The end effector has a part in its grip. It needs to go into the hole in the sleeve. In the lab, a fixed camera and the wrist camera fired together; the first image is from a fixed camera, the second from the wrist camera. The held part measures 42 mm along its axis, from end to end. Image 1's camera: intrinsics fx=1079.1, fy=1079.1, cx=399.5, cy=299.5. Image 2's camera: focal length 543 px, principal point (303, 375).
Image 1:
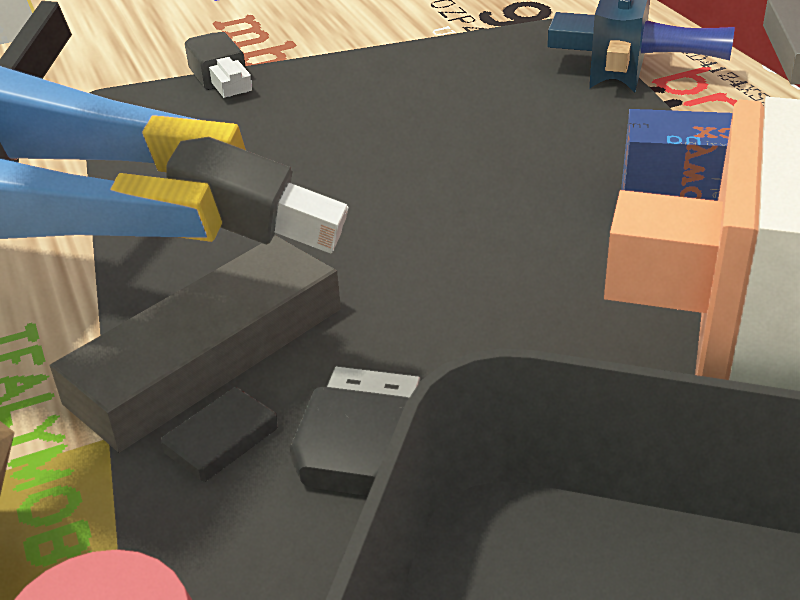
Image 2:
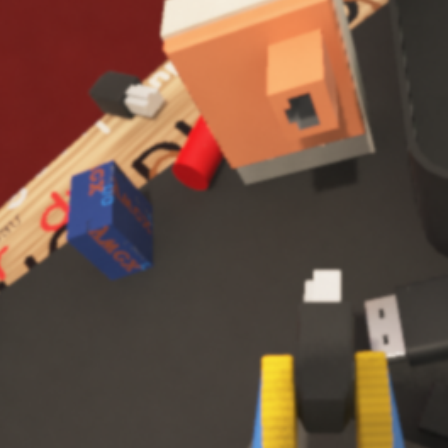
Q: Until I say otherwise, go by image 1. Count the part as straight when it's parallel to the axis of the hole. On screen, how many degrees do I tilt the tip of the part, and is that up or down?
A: 13°, up

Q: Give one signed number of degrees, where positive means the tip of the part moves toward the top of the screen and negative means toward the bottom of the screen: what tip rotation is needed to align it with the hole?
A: 13

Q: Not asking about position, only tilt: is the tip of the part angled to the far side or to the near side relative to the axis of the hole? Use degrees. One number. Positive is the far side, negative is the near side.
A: 11

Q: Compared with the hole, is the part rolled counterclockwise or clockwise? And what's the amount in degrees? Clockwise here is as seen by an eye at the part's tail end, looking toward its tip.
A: clockwise, 15°
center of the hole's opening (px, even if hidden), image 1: (611, 244)
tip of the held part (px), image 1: (339, 229)
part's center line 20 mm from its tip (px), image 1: (261, 200)
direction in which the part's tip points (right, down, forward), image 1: [0.94, 0.35, -0.03]
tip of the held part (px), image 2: (327, 287)
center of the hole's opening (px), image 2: (304, 112)
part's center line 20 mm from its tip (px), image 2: (325, 342)
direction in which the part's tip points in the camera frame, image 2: [0.05, -0.75, 0.66]
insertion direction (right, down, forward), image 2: [-0.02, -0.91, 0.41]
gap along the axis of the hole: 63.2 mm
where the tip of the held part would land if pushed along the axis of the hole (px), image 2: (319, 115)
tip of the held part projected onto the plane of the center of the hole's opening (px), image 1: (608, 264)
